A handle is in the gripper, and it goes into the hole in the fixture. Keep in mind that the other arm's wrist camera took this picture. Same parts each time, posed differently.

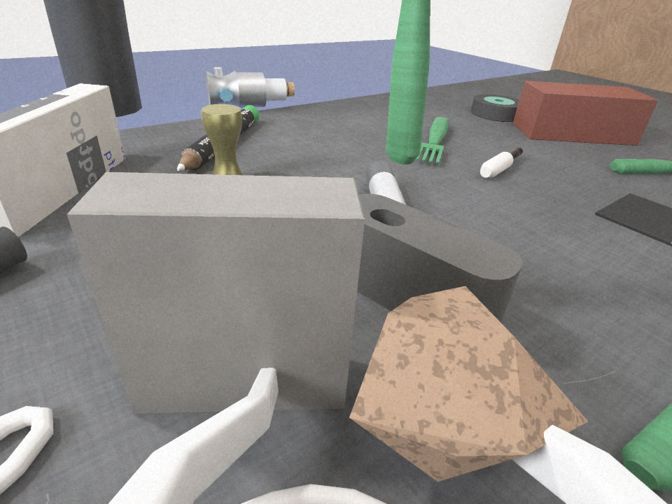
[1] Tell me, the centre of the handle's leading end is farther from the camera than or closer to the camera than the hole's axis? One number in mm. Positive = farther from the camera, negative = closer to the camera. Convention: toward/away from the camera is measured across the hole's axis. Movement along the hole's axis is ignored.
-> +4.4
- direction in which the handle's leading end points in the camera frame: [-0.01, 0.88, 0.47]

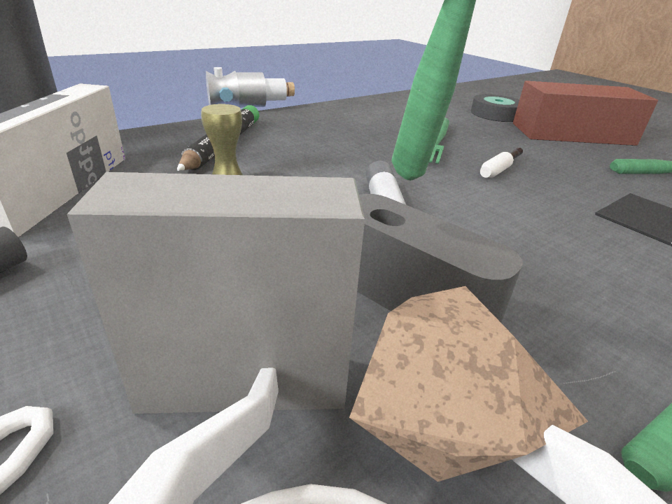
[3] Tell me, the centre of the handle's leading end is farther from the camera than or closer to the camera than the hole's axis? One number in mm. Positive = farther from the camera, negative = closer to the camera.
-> -2.8
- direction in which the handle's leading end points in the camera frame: [-0.13, 0.67, 0.73]

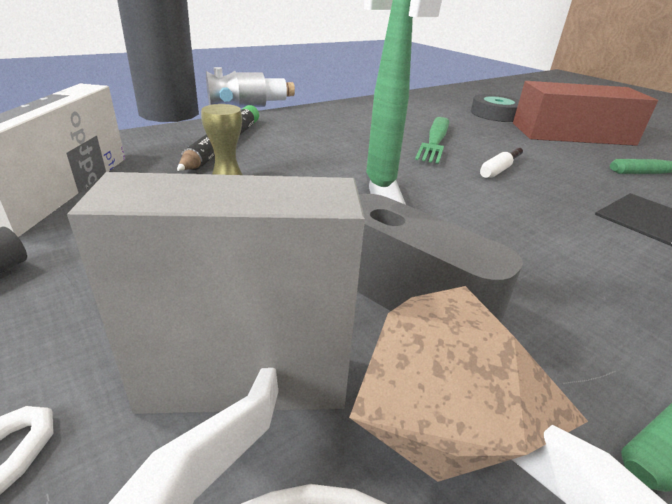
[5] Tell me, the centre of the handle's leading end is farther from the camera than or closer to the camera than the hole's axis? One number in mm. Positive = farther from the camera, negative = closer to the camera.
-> +8.8
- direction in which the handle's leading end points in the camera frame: [-0.06, 0.83, 0.55]

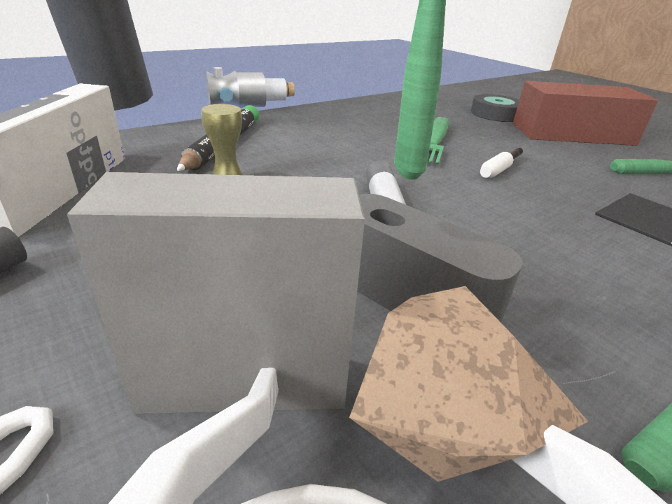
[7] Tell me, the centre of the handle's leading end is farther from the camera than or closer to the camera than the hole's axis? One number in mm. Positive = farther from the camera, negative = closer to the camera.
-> -3.3
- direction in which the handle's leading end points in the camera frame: [-0.04, 0.85, 0.52]

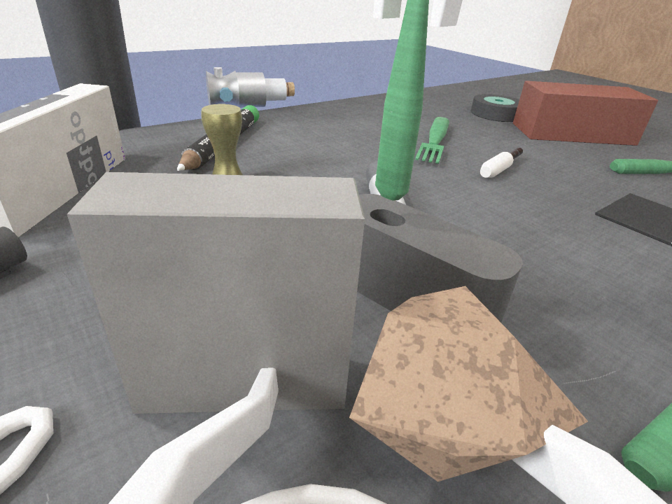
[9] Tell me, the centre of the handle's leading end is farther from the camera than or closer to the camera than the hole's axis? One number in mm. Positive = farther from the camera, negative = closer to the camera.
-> 0.0
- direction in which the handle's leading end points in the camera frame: [-0.06, 0.83, 0.55]

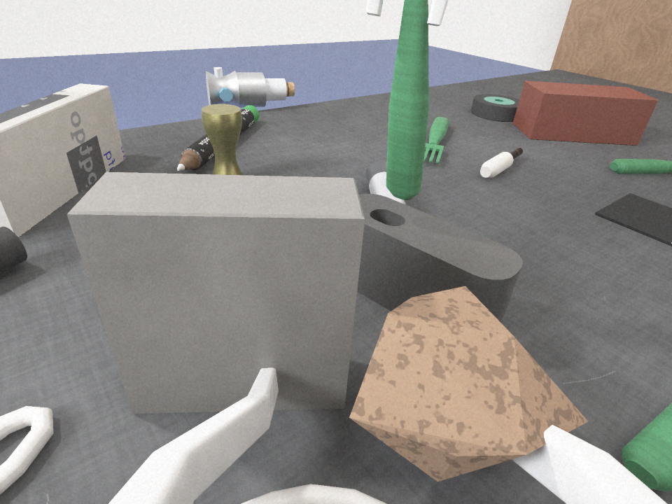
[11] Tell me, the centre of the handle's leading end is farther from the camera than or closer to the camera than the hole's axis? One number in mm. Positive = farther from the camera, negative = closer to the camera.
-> -1.2
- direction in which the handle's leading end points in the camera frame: [0.04, 0.76, 0.65]

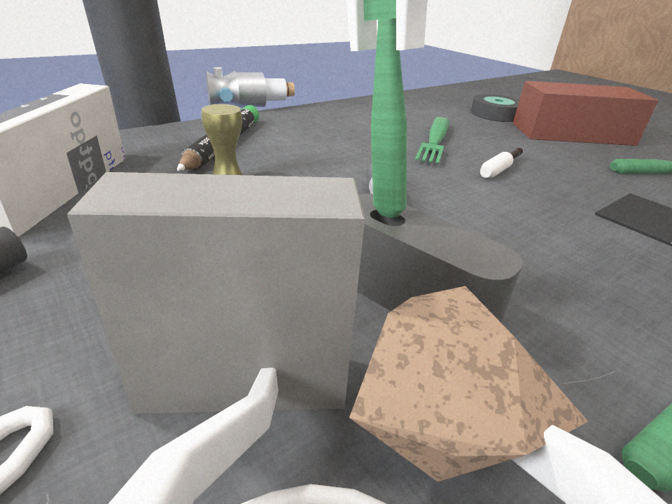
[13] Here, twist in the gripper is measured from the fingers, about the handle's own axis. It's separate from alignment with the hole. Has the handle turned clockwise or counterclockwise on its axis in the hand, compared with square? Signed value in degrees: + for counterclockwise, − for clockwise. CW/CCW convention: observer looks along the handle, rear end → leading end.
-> +10
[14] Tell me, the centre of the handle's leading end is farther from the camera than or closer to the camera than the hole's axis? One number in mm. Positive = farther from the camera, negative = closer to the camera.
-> +1.6
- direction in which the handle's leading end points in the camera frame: [0.07, 0.88, 0.46]

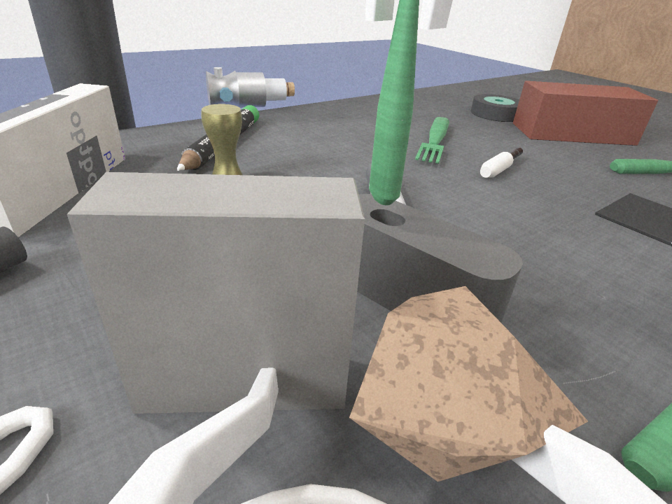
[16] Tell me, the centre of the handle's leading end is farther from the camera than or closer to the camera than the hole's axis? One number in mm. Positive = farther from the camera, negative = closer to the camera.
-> -3.6
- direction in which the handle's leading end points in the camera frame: [-0.06, 0.83, 0.55]
